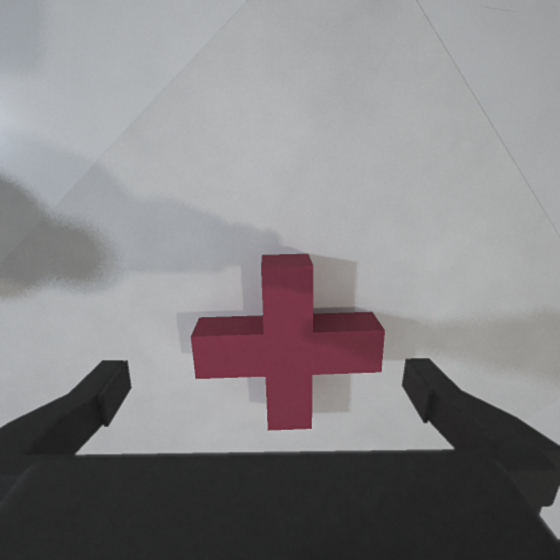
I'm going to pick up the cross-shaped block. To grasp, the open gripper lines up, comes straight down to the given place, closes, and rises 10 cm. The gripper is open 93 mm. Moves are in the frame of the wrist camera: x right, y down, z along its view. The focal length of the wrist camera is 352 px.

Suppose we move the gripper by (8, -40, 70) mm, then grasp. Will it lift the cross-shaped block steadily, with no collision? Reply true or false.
true
